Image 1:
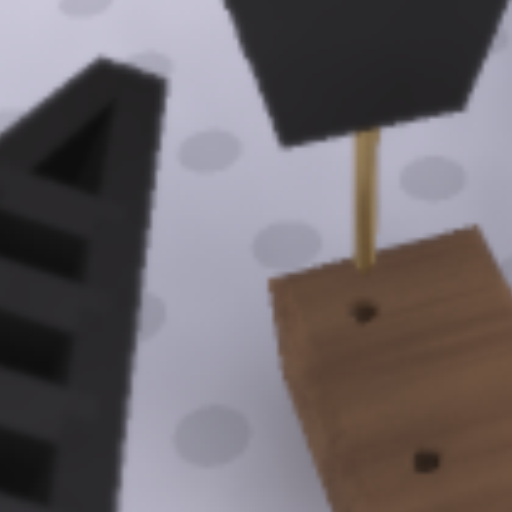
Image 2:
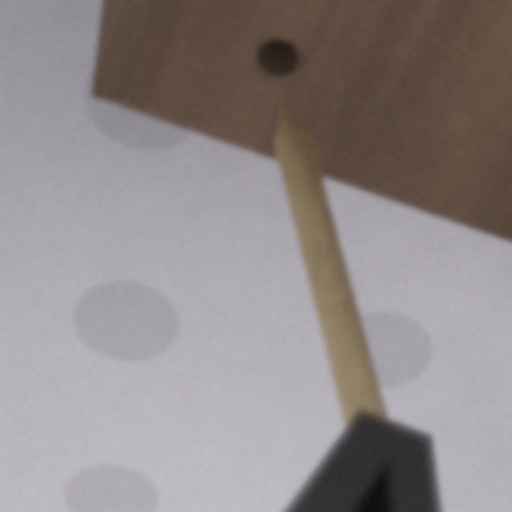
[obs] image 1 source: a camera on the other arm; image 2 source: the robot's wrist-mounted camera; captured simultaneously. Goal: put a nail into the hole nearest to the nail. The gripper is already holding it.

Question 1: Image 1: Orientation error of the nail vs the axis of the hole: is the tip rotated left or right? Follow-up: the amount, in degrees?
left, 3 degrees

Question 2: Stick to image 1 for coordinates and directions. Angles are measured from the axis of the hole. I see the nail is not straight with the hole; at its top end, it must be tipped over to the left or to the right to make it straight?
It must be tipped to the left.

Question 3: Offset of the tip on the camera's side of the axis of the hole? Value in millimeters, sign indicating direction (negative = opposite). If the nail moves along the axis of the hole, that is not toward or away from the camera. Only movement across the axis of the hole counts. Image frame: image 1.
+0.2

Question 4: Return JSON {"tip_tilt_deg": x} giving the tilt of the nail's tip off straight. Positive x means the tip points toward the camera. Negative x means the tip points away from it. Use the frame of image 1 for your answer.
{"tip_tilt_deg": -9}

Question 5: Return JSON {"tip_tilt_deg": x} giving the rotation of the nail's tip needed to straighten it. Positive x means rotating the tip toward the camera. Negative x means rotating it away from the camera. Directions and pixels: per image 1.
{"tip_tilt_deg": 9}
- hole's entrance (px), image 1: [363, 310]
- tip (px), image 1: [364, 277]
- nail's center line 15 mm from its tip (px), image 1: [365, 190]
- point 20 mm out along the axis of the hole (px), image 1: [351, 176]
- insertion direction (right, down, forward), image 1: [0.03, 0.66, 0.75]
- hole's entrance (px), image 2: [278, 62]
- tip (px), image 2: [284, 108]
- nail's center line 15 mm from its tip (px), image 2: [326, 269]
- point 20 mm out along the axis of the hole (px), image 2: [277, 261]
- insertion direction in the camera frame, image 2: [-0.05, -0.78, 0.62]
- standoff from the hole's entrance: 5.4 mm
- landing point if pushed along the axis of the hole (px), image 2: [284, 59]
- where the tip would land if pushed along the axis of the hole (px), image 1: [367, 311]
